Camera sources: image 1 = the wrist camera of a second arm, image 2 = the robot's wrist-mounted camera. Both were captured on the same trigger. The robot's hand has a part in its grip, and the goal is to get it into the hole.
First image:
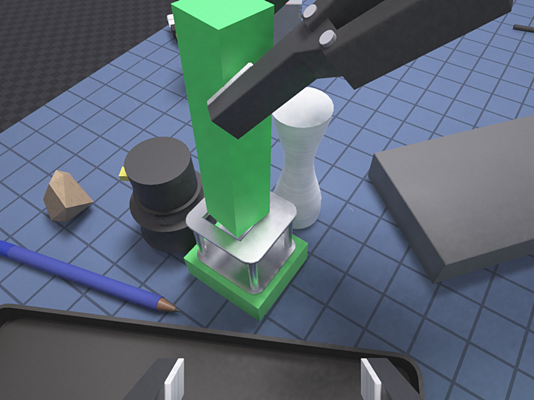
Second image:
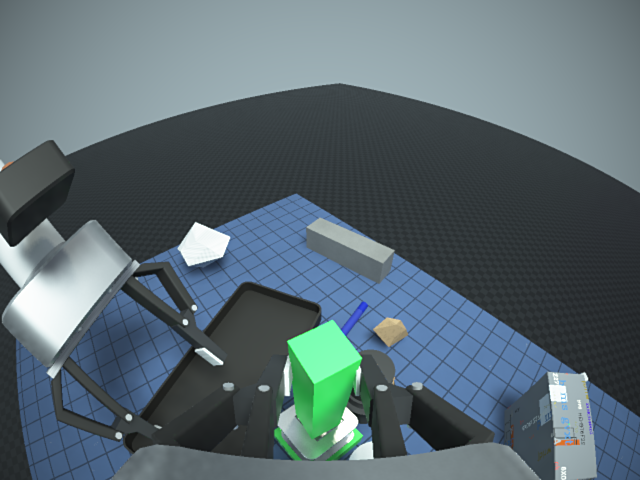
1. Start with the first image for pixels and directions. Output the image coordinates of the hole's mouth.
(236, 212)

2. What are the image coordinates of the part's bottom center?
(238, 212)

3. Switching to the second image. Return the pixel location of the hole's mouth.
(319, 418)

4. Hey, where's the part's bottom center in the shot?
(317, 419)

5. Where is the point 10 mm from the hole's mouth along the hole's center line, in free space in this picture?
(319, 414)

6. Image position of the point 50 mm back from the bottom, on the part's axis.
(319, 397)

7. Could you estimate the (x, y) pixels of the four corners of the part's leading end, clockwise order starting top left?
(295, 413), (323, 399), (339, 424), (311, 439)

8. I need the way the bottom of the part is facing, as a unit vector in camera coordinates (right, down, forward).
[-0.03, 0.76, 0.65]

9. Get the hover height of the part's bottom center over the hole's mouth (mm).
2 mm

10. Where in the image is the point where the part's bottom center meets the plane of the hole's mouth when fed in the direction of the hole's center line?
(317, 419)

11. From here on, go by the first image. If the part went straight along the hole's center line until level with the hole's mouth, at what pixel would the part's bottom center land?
(238, 214)

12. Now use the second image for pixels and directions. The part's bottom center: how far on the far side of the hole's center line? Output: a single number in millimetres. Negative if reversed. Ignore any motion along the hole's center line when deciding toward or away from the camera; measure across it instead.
-1

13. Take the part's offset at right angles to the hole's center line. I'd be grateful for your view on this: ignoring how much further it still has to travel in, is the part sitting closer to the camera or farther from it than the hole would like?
closer

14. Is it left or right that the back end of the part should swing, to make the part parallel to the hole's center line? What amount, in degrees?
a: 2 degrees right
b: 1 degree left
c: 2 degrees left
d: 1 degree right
c

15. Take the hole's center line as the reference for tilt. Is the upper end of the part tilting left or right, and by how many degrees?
Right, 2 degrees

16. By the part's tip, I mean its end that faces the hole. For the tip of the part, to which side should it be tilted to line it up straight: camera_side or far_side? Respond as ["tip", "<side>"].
["tip", "camera_side"]

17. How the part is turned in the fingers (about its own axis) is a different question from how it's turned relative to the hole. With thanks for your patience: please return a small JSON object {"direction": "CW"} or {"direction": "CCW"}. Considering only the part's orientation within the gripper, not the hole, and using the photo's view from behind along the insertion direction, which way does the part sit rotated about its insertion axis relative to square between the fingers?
{"direction": "CCW"}

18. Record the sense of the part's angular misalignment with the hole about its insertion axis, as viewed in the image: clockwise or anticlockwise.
clockwise

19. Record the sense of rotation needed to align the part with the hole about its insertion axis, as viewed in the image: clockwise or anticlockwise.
anticlockwise
